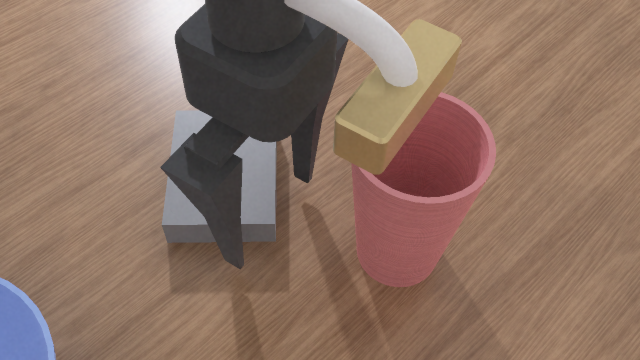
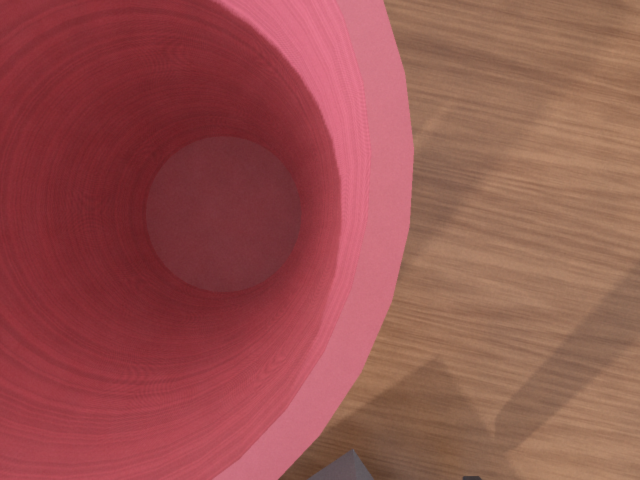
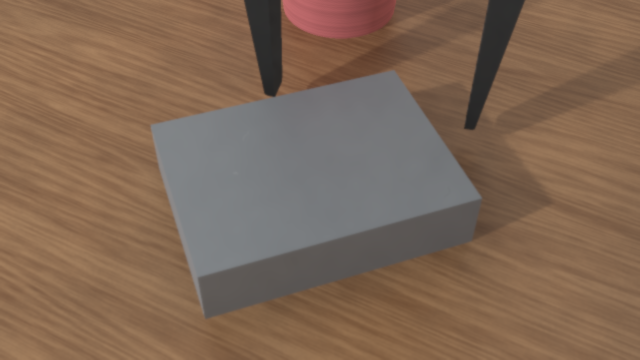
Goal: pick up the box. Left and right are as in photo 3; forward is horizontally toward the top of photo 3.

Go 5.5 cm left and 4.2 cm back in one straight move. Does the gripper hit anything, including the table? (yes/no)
yes
